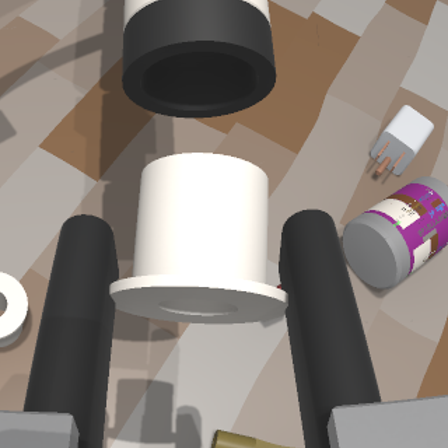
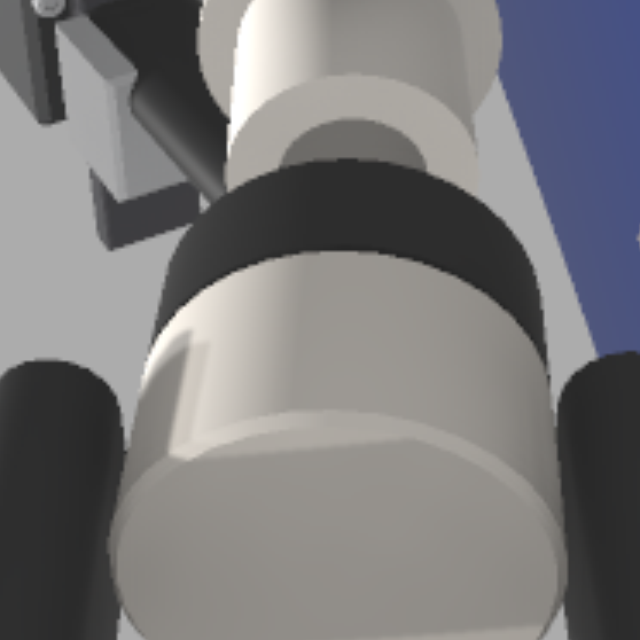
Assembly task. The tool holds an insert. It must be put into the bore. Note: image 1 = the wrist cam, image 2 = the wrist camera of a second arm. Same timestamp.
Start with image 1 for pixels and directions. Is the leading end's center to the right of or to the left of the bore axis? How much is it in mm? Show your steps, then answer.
Leading end at (204, 180), bore at (199, 83)
Gap along the axis ≈ 23.6 mm
Pushed straight in, it lands at (200, 82)
Its miss has a component of 1.0 px to the right
Scale that way ≈ 4.46 px/mm
Offset = 1.0 / 4.46 = 0.2 mm
So: right, 0.2 mm
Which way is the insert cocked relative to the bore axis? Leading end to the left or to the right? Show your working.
Leading end at (204, 180)
20 mm back along its center line: (199, 274)
If it were straight, that would be at (209, 275)
The difference has a component of 9.2 px to the left
At about 5.07 px/mm, that's 9.2 / 5.07 = 1.8 mm
Its tail end leans asin(1.8 / 20) = 5° that way, so its leading end points to the right
So: right
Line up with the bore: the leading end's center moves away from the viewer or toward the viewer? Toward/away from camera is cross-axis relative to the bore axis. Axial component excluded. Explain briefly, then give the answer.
Image 1: leading end at (204, 180), bore at (199, 83)
Image 2: leading end at (352, 179), bore at (351, 319)
Let g be the gap along the axis, d the offset away from image 1's camera, and s the offset to the right in image 1
s ≈ 0.2 mm
In image 1 it looks 20.1 mm out along the axis: 0.87 g + 0.5 d = 20.1
In image 2 it looks -0.7 mm across the axis (right is positive): 1.0 d + 0.03 s = -0.7
Solving: g = 23.5 mm, d = -0.7 mm
So: away
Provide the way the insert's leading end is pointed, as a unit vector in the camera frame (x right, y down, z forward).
[0.05, -0.92, 0.39]
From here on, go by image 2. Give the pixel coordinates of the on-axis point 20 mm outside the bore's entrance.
(358, 197)
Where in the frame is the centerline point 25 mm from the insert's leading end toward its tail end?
(350, 46)
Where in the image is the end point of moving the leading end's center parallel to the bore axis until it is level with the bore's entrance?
(343, 321)
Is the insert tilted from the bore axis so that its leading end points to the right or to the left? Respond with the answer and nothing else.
right
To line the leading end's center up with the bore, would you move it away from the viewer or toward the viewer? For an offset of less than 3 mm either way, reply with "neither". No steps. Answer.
neither
